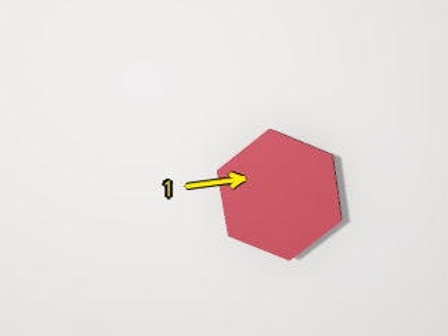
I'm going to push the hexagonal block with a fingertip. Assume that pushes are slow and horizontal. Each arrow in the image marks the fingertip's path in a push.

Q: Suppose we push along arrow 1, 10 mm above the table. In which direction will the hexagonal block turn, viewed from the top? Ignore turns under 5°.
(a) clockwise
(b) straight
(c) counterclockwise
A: a
